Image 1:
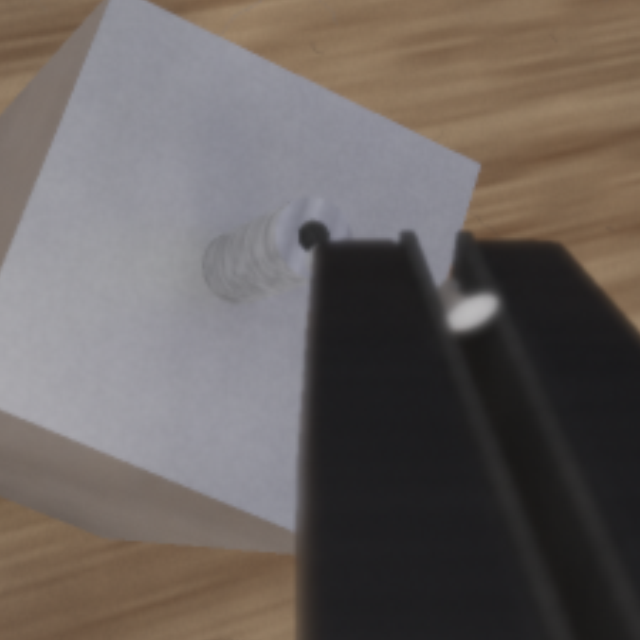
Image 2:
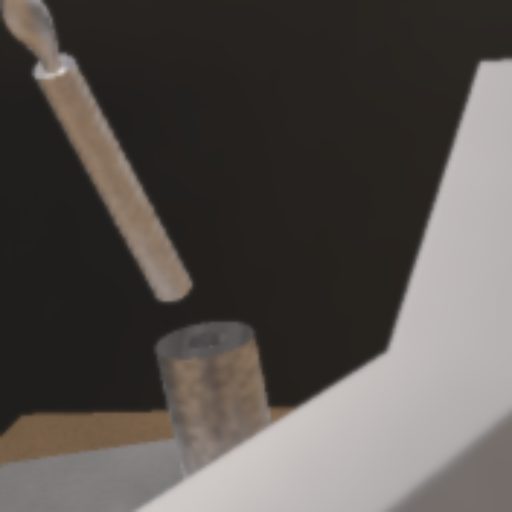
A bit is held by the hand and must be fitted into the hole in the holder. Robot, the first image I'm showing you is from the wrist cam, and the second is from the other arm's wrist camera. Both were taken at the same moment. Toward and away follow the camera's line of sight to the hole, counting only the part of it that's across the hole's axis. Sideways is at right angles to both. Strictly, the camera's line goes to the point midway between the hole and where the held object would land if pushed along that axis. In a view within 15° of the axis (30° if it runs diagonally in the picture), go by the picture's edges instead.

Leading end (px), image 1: (321, 261)
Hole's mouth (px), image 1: (314, 237)
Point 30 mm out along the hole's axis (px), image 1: (467, 176)
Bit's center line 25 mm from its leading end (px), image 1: (370, 277)
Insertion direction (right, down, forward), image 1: [-0.30, 0.20, 0.93]
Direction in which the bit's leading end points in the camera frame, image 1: [-0.01, -0.01, 1.00]
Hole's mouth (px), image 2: (205, 340)
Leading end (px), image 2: (175, 291)
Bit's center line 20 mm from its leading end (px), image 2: (79, 114)
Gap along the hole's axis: 7 mm
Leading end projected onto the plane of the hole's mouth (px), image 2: (189, 359)
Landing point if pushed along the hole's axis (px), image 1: (292, 271)
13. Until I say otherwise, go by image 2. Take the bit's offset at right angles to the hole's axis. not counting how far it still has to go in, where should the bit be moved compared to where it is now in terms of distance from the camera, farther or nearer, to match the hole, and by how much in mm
farther, 4 mm
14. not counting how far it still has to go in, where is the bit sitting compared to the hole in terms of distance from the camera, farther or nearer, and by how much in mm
nearer, 4 mm
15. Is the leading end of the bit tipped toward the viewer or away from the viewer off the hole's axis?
Away
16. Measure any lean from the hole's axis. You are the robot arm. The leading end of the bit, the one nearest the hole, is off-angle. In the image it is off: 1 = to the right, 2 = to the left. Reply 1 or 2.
1
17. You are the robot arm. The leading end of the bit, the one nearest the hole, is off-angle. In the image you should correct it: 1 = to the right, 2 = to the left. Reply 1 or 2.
2
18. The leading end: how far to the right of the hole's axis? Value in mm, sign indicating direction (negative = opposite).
-2
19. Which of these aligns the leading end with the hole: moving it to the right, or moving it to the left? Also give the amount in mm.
Right, 2 mm
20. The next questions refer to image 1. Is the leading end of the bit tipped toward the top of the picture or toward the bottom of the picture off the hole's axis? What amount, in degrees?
Up, 6 degrees
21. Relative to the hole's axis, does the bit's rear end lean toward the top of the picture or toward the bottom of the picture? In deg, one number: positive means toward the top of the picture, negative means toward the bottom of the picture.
-6
